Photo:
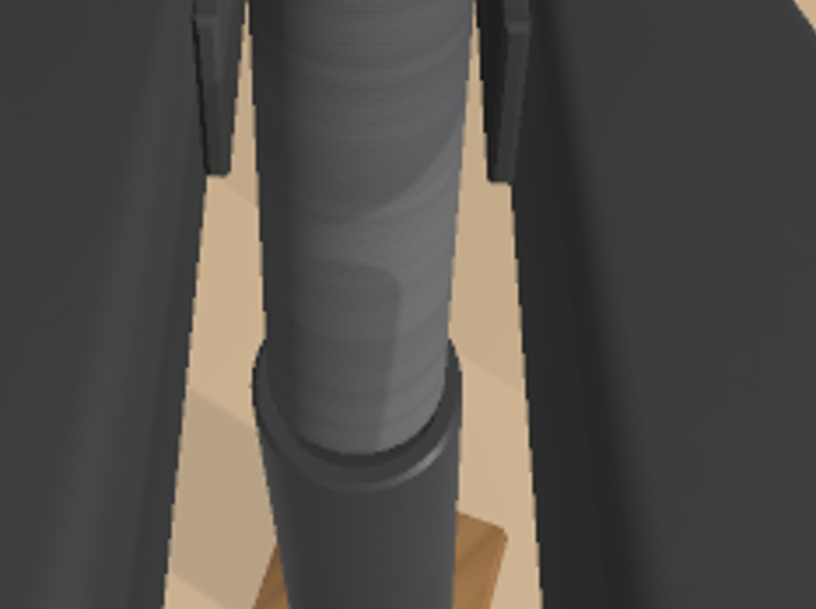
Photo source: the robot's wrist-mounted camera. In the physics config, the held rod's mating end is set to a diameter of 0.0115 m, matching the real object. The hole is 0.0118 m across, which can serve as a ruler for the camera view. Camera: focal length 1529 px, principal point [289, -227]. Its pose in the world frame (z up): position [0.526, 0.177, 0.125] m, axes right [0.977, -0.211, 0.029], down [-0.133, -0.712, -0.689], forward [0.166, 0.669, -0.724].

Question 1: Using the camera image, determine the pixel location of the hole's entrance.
[356, 380]

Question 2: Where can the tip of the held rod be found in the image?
[355, 380]

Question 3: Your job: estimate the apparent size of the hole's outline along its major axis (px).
171 px

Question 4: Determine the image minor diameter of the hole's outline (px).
167 px

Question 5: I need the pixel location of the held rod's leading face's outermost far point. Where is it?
[351, 321]

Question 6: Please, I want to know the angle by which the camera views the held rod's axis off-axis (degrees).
31°

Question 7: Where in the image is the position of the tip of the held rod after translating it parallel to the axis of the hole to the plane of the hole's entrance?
[357, 416]

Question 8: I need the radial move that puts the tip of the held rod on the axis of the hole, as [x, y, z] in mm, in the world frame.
[0.5, 2.5, -0.1]

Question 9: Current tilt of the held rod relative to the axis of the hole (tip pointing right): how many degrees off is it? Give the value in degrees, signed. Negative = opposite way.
-2

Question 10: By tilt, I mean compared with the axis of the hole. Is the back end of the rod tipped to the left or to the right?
right

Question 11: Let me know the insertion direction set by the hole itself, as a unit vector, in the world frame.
[0.08, -0.05, -1.00]

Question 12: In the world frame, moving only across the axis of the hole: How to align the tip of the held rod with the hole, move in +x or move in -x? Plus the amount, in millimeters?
+x, 1 mm

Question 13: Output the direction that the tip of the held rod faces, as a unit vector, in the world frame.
[0.02, -0.16, -0.99]

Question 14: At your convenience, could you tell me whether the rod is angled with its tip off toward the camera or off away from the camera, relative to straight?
Toward

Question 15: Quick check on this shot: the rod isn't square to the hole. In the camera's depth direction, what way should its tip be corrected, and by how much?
Away from the camera, 7°

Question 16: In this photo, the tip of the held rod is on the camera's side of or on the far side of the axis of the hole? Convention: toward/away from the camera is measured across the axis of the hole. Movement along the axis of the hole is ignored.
camera's side
